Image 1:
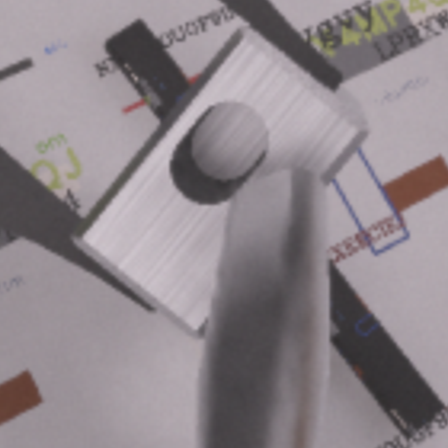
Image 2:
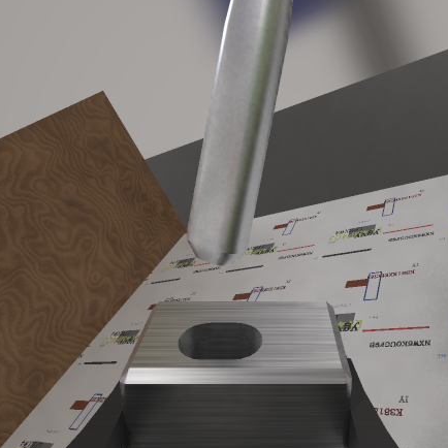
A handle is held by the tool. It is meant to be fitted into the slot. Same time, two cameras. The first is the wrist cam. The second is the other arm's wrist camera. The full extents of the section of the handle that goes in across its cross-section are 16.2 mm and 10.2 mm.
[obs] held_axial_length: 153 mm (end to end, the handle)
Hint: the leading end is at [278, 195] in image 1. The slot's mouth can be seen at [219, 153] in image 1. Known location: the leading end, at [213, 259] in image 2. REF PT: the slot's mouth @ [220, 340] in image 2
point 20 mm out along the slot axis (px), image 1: [208, 166]
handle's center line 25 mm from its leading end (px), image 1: [272, 262]
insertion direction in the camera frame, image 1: [0.01, -0.02, 1.00]
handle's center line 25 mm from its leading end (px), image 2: [232, 159]
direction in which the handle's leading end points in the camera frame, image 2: [-0.19, 0.98, 0.08]
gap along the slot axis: 14.4 mm
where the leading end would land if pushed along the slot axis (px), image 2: [215, 311]
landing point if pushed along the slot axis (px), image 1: [281, 184]
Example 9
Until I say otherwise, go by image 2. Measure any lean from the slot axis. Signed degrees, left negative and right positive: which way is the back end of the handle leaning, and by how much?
+12°
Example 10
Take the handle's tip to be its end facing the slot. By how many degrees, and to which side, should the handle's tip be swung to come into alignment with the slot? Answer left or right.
12 degrees, right
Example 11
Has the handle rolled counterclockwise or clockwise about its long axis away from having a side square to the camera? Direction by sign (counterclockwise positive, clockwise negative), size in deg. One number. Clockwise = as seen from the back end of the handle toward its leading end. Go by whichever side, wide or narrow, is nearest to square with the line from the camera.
-31
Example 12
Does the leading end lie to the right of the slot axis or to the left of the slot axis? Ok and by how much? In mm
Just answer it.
1.0 mm left
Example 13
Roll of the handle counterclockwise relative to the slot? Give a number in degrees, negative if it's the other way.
-28
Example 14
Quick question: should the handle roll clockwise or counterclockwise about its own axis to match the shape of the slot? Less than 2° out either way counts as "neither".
counterclockwise
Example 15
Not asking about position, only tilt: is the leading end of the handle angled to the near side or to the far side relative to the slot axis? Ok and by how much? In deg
8° to the near side
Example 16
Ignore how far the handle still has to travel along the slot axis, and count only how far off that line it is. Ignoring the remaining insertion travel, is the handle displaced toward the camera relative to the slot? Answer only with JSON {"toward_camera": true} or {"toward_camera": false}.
{"toward_camera": false}
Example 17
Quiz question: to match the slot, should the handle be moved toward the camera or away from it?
Toward it
